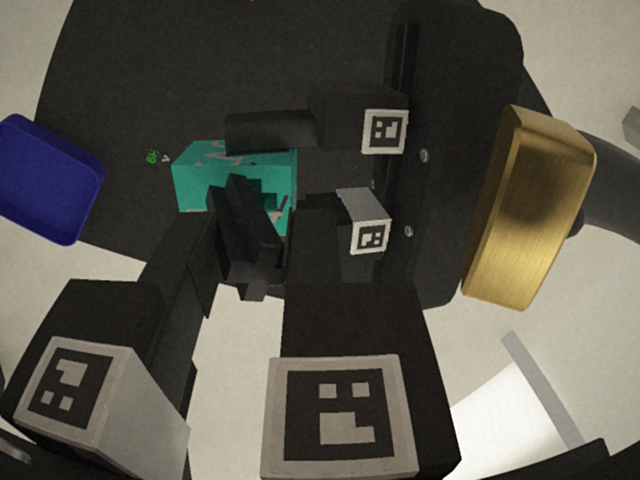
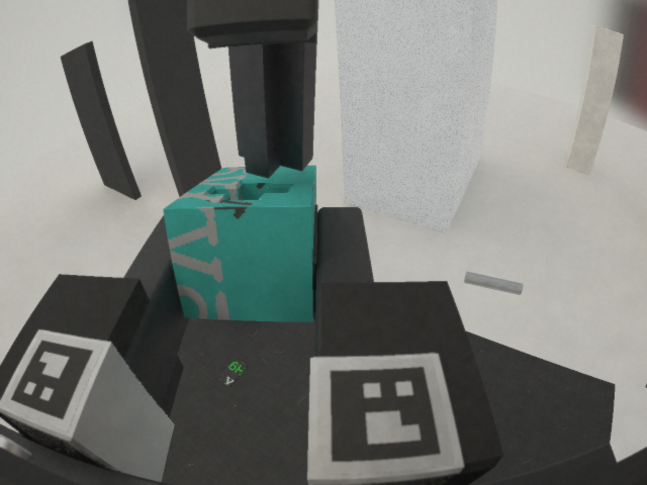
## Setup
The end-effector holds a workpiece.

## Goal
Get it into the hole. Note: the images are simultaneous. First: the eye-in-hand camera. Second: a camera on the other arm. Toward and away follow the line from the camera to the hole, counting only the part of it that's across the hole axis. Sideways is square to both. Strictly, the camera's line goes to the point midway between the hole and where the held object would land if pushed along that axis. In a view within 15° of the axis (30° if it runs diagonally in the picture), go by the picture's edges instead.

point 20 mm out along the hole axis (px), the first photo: [240, 234]

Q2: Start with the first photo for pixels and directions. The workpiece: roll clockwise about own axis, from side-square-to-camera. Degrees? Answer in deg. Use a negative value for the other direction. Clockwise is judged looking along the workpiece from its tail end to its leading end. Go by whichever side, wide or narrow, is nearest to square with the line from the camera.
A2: 34
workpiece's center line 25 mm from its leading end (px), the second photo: [271, 53]

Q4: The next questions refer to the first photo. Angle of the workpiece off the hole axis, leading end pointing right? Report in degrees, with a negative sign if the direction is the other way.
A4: -20

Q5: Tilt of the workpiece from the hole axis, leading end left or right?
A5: left
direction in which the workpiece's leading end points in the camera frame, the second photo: [-0.04, 0.69, 0.72]
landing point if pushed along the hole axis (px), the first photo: [234, 188]
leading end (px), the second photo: [275, 158]

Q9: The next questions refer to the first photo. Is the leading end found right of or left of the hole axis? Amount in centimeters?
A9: left, 0.8 cm

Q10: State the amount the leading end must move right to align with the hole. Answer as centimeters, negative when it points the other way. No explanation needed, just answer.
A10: 0.8

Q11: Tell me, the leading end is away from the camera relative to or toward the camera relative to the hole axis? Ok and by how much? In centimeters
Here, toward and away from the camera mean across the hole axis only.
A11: toward, 0.2 cm

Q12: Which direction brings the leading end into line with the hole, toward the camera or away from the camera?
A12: away

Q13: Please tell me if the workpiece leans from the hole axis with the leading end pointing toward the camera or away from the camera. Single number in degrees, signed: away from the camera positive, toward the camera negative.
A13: 13
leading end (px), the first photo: [230, 196]

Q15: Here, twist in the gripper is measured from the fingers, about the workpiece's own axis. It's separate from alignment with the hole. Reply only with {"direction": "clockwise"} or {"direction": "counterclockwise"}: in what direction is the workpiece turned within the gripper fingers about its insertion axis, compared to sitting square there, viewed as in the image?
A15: {"direction": "clockwise"}
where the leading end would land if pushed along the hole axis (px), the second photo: [276, 182]
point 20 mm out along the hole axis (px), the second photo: [244, 97]
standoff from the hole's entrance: 0.6 cm
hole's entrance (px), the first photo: [252, 201]
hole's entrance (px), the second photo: [249, 188]
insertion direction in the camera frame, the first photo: [0.02, -0.59, 0.81]

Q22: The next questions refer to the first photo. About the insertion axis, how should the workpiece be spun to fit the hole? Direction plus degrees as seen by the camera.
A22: CCW 21°

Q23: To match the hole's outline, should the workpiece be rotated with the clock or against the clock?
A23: against
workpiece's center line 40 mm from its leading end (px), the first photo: [257, 266]
